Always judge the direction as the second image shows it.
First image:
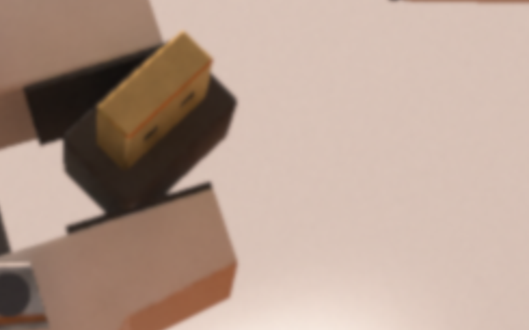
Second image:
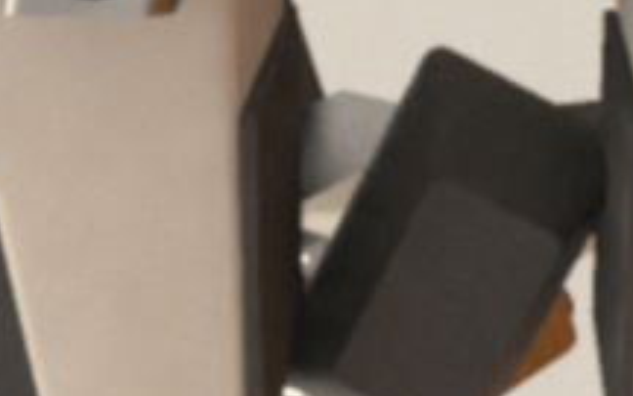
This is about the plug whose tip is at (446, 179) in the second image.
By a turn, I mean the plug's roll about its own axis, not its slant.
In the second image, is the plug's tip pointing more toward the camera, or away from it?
Away
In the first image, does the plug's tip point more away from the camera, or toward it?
Toward
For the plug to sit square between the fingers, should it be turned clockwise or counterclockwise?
Counterclockwise
